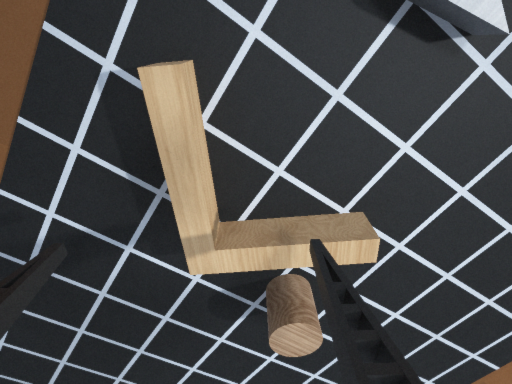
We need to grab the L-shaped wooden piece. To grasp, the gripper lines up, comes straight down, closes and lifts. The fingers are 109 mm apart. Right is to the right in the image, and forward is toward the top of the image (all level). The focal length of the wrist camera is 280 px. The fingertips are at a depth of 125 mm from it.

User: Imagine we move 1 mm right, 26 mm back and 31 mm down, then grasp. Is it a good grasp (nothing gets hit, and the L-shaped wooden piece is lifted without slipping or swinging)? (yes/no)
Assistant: no

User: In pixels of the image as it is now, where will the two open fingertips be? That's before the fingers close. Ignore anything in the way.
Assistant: [111, 247] and [297, 245]

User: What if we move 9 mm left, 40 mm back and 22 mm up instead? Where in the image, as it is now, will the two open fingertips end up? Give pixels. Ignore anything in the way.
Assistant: [45, 352] and [290, 347]

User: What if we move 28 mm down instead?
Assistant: [96, 213] and [300, 210]
